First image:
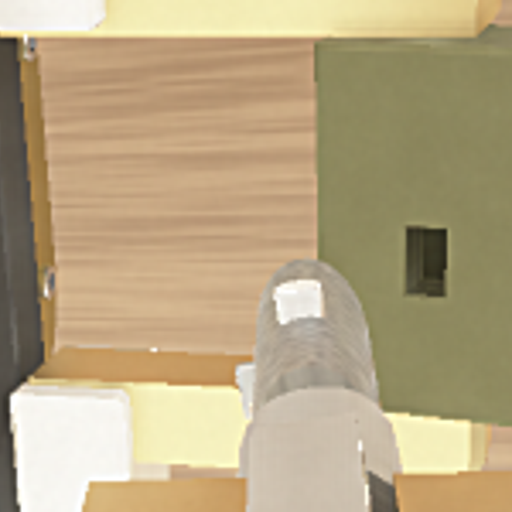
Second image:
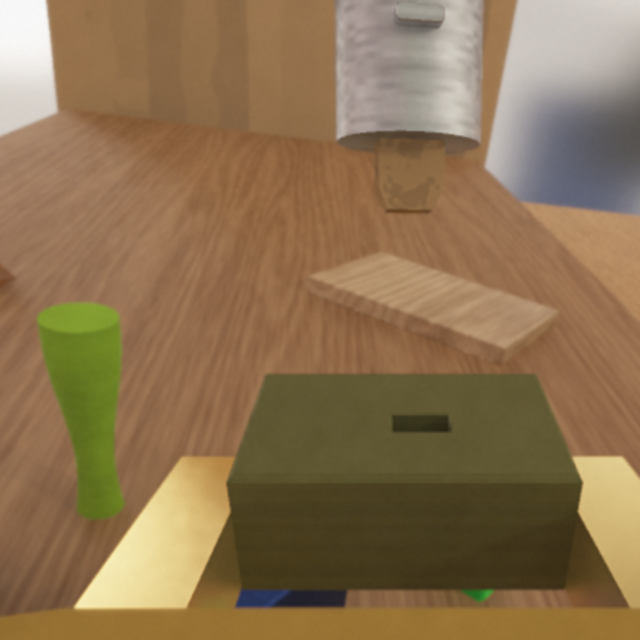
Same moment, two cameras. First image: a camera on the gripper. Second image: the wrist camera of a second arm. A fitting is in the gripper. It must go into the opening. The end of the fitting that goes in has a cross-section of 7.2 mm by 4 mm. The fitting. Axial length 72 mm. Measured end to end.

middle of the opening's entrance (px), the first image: [425, 262]
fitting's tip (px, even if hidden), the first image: [311, 316]
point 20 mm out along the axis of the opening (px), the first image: [369, 314]
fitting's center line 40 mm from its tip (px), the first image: [321, 484]
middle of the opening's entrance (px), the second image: [420, 422]
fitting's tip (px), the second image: [408, 211]
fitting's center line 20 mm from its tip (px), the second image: [409, 17]
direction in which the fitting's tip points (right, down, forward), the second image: [0.00, 0.99, 0.16]
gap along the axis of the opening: 28.9 mm
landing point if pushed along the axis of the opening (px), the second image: [405, 433]
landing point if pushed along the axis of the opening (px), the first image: [399, 241]

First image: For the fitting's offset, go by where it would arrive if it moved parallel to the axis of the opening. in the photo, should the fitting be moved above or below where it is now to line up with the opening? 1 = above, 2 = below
2

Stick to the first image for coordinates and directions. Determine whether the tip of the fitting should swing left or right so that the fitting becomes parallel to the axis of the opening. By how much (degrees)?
right, 21.3°

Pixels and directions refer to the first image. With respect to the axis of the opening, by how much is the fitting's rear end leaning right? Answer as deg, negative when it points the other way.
+21.3

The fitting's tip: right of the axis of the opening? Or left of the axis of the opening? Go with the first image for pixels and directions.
left

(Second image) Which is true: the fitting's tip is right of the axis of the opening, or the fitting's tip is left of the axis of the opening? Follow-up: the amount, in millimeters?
left, 2.1 mm
